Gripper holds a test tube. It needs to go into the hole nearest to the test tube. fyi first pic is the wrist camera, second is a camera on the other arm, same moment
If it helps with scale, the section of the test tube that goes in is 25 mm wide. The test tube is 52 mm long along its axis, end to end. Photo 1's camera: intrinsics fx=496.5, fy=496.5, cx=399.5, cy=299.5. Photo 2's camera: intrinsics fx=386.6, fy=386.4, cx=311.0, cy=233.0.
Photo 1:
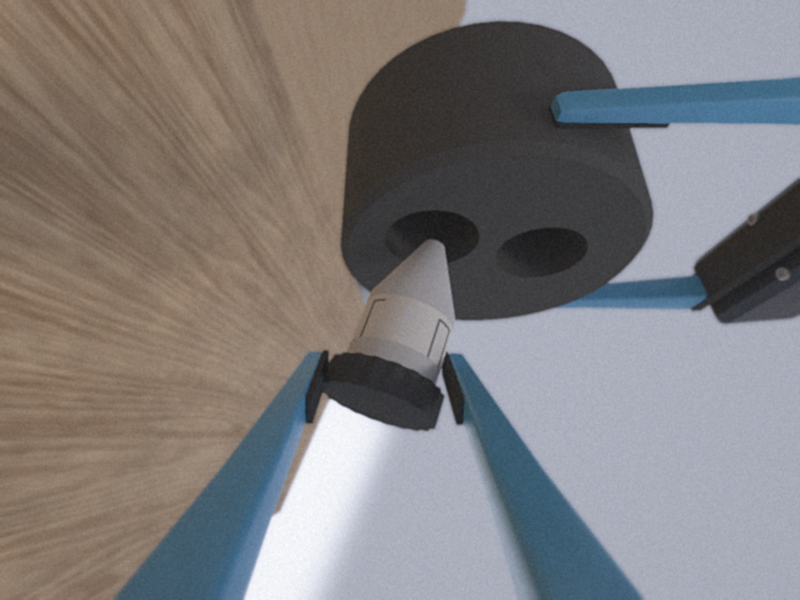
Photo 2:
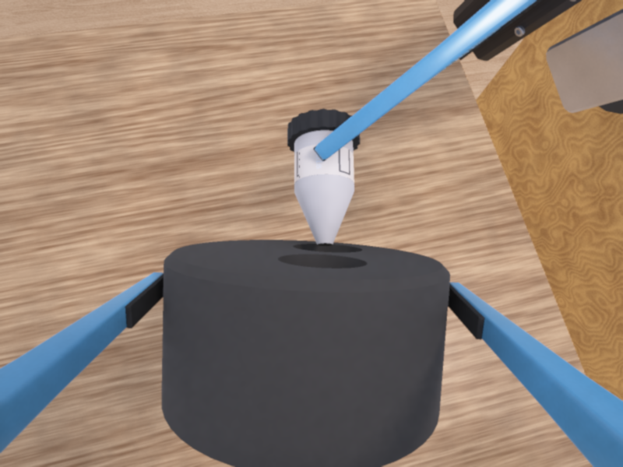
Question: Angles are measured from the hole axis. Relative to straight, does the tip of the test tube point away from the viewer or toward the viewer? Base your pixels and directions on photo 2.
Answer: toward
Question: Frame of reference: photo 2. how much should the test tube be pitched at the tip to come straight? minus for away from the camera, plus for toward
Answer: -18°
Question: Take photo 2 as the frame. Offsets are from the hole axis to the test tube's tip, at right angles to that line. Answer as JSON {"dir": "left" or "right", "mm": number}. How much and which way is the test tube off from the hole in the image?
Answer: {"dir": "left", "mm": 1}
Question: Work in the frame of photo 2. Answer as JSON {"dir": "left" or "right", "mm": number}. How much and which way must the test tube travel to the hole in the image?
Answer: {"dir": "right", "mm": 1}
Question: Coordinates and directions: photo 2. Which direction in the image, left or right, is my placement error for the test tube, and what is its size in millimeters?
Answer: Left, 1 mm
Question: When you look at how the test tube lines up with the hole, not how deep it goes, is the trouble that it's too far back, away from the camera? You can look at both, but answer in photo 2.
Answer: No
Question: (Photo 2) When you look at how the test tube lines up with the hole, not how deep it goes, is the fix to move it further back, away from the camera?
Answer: Yes
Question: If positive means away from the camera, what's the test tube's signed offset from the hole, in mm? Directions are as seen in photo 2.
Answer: -1 mm
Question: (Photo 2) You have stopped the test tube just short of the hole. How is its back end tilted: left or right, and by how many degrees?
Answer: Left, 4°
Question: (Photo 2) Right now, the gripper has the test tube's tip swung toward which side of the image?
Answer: Right
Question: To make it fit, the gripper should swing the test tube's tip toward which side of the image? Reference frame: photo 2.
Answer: Left
